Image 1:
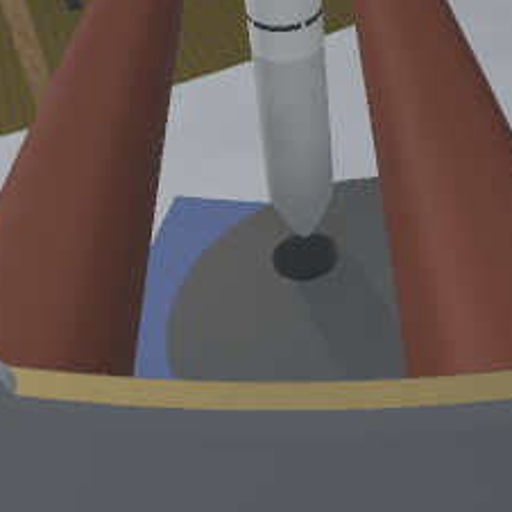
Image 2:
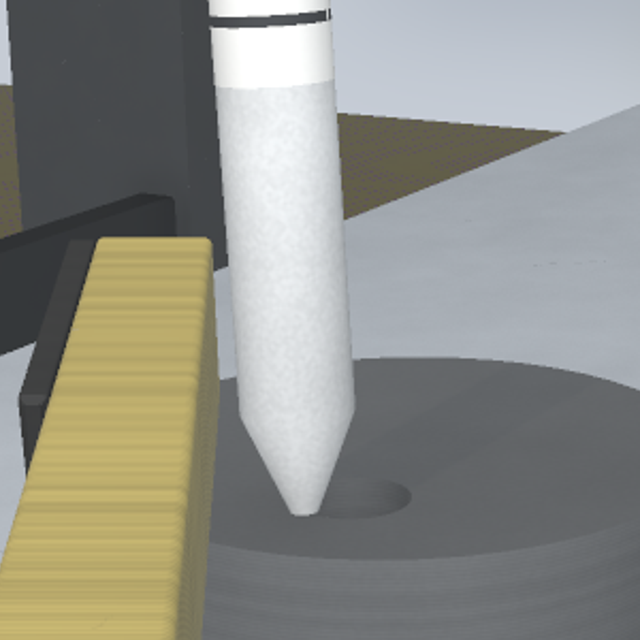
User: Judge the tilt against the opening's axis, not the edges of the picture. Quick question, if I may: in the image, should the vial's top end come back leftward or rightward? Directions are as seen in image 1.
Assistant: It should come back 4° leftward.
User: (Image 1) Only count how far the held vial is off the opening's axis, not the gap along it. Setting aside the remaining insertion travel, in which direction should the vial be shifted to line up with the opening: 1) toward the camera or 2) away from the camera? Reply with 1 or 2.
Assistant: 1
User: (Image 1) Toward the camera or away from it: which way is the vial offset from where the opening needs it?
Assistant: Away
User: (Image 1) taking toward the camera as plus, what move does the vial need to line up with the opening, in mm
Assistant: +7.8 mm
